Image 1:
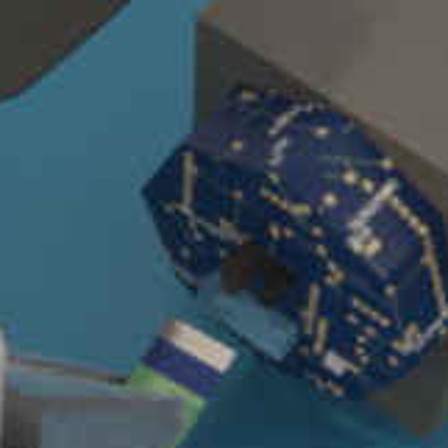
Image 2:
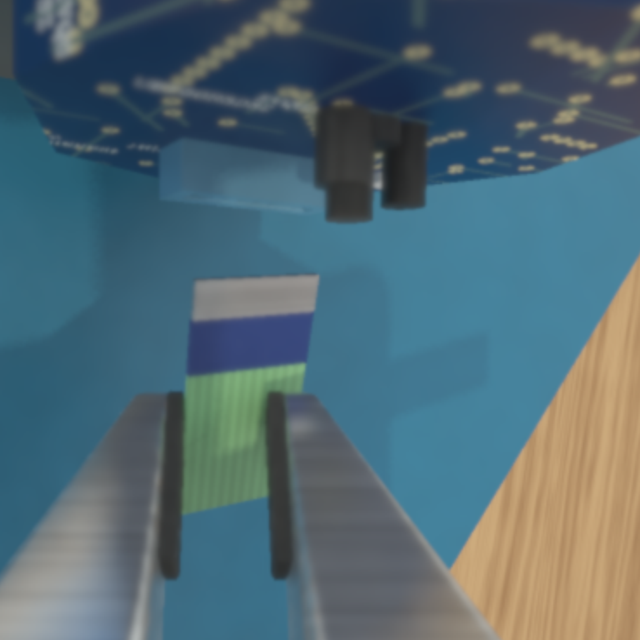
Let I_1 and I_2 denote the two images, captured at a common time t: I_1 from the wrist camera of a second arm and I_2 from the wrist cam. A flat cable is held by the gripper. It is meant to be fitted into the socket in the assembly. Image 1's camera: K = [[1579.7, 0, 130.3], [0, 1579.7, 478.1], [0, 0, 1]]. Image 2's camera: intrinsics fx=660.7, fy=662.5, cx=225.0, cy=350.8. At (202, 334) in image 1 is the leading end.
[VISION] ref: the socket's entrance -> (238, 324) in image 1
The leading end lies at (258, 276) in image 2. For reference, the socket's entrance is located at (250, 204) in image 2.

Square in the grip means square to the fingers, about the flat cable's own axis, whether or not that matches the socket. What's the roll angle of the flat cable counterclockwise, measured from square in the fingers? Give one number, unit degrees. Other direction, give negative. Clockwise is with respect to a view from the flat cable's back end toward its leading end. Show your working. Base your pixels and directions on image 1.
Across its leading end, its midline runs from (169, 315) to (236, 353)
Square in the fingers, that would run from (177, 323) to (229, 346)
So it's rolled about 26° clockwise
So: -26
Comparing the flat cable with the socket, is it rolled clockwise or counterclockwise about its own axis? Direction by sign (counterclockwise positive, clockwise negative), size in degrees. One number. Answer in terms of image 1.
2
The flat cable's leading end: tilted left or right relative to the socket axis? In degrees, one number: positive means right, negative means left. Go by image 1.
-11
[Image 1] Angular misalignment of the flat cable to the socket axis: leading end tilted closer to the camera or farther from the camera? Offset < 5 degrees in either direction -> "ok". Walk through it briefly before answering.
If it were straight, the flat cable would be seen about 66° from end-on
It's seen about 82° from end-on
Its back end leans 82 - 66 = 16° farther from the camera, so its leading end points closer to the camera
So: closer
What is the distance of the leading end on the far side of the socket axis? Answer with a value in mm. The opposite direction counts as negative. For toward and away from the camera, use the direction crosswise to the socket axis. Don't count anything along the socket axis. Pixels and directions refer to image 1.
-4.1
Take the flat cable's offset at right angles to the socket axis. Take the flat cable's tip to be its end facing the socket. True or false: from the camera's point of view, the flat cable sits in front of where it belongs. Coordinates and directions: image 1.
True
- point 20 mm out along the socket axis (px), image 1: (168, 400)
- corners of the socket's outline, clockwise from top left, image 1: (206, 299), (272, 345), (271, 350), (206, 304)
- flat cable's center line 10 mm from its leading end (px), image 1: (172, 382)
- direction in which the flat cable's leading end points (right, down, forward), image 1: [0.53, -0.84, 0.04]
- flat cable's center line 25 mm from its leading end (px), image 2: (235, 489)
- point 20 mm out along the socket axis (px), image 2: (248, 389)
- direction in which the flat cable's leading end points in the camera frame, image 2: [0.09, -0.93, -0.36]
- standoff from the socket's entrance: 8.1 mm
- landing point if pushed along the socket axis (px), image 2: (259, 195)
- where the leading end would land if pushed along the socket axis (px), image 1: (231, 304)
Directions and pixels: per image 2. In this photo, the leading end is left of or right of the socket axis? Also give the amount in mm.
right, 0.9 mm
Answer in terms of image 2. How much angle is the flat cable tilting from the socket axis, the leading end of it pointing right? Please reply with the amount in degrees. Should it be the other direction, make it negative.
5
